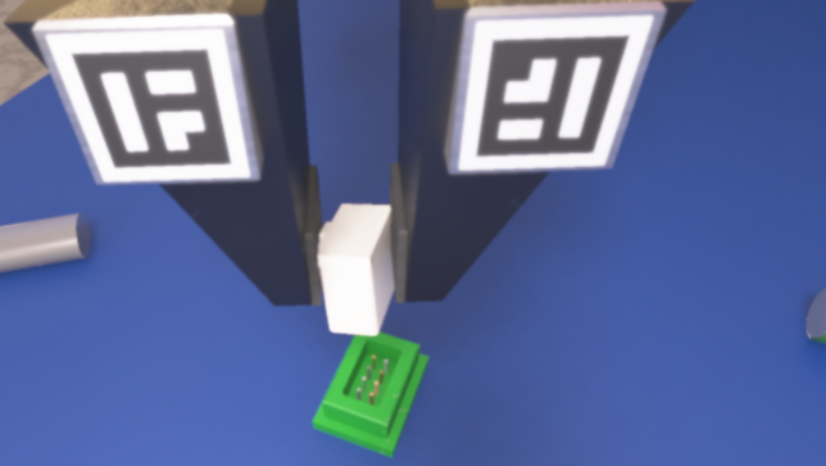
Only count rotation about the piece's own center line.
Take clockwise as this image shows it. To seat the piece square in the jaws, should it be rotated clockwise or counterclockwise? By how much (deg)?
counterclockwise, 16°

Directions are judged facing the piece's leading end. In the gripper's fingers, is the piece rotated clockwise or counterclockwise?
counterclockwise

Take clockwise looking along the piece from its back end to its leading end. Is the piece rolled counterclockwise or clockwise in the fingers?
clockwise

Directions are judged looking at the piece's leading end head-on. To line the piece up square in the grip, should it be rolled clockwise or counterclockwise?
clockwise
